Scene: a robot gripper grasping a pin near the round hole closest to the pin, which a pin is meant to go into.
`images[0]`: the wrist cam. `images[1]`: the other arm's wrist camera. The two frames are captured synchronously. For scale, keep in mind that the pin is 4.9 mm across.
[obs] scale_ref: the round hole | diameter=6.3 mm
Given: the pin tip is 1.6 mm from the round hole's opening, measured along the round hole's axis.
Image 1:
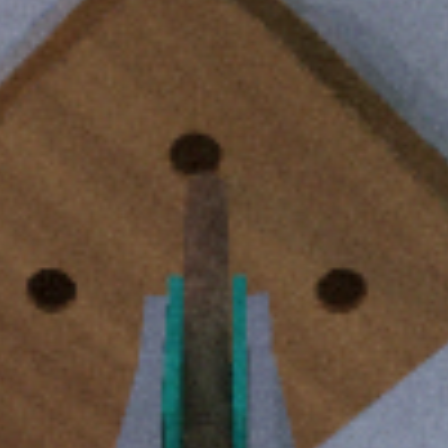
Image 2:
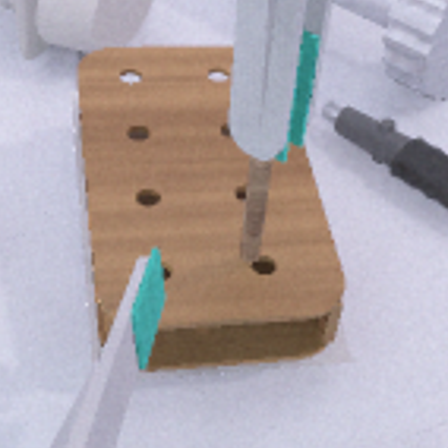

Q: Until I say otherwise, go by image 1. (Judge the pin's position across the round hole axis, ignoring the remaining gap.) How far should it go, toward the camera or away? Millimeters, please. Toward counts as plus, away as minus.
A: +3.5 mm
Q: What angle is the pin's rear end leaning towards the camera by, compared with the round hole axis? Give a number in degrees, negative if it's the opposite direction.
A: 0
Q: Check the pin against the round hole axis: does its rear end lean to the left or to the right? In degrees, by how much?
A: 1° right
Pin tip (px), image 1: (206, 190)
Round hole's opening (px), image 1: (195, 156)
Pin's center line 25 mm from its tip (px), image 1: (206, 290)
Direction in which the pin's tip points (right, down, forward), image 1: [0.05, -0.56, 0.83]
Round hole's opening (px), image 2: (263, 265)
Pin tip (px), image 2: (249, 256)
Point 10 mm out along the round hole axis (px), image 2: (268, 235)
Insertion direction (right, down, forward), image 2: [-0.10, 0.62, 0.78]
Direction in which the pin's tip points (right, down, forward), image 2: [-0.10, 0.61, 0.79]
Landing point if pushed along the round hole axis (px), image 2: (248, 261)
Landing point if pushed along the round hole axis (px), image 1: (206, 184)
